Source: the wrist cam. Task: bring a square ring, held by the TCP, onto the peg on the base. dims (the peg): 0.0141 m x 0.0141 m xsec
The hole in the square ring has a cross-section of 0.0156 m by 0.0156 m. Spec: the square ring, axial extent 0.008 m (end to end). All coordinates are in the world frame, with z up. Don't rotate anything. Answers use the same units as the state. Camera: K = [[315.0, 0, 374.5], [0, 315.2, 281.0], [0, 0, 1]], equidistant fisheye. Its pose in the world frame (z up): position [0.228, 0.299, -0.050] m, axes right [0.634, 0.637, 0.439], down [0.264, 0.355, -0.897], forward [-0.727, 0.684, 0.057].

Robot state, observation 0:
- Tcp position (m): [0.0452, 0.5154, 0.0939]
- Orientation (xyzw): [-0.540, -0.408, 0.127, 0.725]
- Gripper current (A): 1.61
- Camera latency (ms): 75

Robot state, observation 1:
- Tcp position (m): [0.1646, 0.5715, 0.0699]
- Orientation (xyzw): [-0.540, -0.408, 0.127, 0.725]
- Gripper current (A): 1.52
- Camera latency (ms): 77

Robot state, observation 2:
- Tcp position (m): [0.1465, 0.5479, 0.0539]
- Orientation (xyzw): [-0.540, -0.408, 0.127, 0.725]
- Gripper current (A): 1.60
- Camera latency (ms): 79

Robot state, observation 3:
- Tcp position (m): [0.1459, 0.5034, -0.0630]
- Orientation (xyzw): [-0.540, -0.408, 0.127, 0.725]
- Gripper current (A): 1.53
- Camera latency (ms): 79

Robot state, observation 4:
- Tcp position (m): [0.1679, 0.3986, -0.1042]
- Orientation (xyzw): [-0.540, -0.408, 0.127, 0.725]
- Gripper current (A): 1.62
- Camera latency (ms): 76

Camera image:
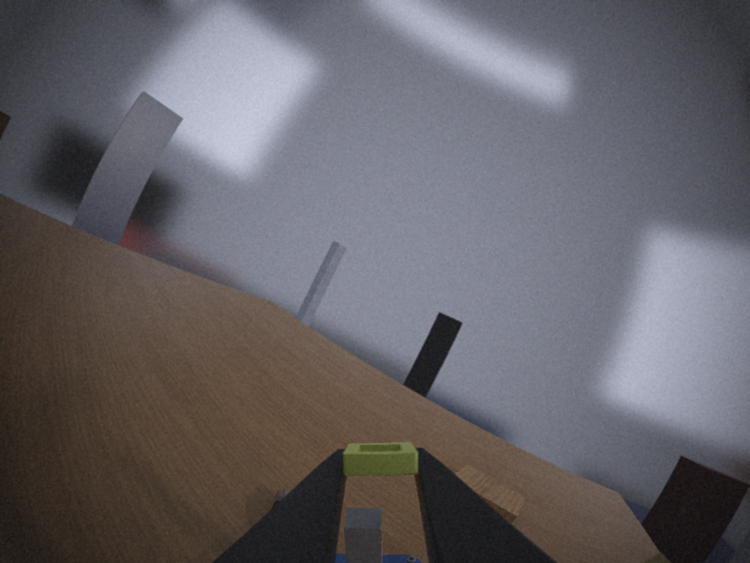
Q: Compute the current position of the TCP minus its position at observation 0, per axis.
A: [0.1227, -0.1168, -0.1981]
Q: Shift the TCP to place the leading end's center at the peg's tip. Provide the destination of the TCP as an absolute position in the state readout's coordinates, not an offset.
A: [0.1717, 0.4018, -0.1293]
